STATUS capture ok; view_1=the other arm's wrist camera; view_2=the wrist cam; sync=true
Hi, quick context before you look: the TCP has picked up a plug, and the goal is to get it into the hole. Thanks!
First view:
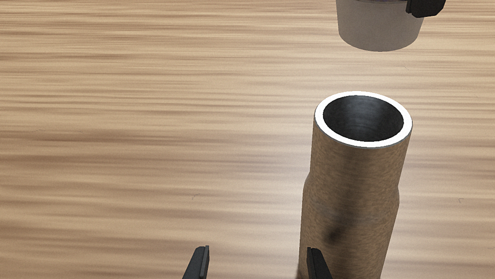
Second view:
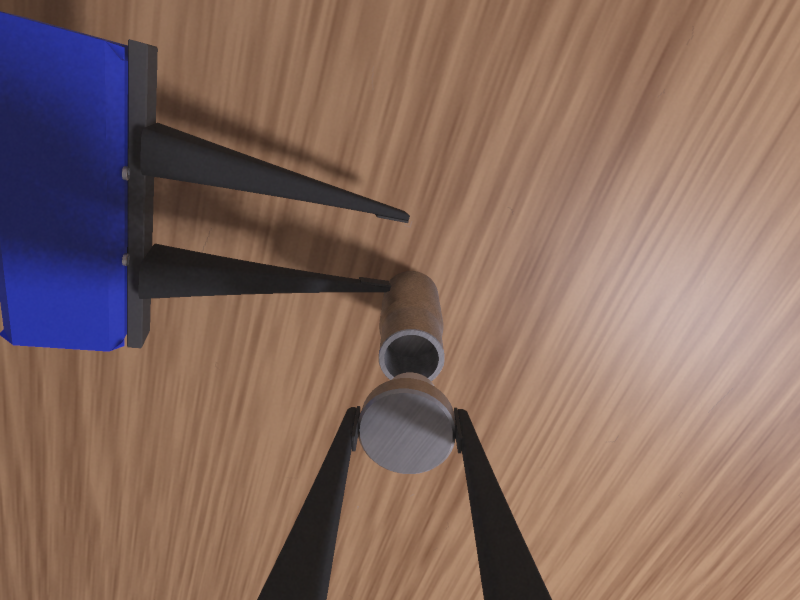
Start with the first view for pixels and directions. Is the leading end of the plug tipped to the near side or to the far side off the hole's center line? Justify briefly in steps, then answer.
If it were straight, the plug would be seen about 65° from end-on
It's seen about 60° from end-on
Its tail end leans 65 - 60 = 5° to the near side, so its leading end points to the far side
Answer: far side
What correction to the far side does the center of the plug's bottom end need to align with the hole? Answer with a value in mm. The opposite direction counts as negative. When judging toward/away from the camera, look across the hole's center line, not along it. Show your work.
The first view: leading end at (377, 30), hole at (362, 116)
The second view: leading end at (410, 396), hole at (411, 359)
Let g be the gap along the axis, d the offset away from the first view's camera, and s the offset to the right in the first view
s ≈ 0.3 mm
In the first view it looks 22.1 mm out along the axis: 0.82 g + 0.58 d = 22.1
In the second view it looks -0.3 mm across the axis (right is positive): 0.86 d - 0.51 s = -0.3
Solving: g = 27.1 mm, d = -0.2 mm
Answer: 0.2
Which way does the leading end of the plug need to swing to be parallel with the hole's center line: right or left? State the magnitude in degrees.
2 degrees left
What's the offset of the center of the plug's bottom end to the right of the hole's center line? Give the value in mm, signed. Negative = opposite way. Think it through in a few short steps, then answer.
Leading end at (377, 30), hole at (362, 116)
Gap along the axis ≈ 27.2 mm
Pushed straight in, it lands at (363, 117)
Its miss has a component of 1.1 px right
Scale that way ≈ 3.52 px/mm
Offset = 1.1 / 3.52 = 0.3 mm
Answer: 0.3
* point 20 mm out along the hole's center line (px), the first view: (372, 55)
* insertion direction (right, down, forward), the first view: [0.04, 0.78, 0.63]
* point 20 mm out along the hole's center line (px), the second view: (411, 385)
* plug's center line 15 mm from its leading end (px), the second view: (407, 419)
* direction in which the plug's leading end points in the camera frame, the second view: [0.10, -0.30, 0.95]
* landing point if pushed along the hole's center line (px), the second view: (410, 359)
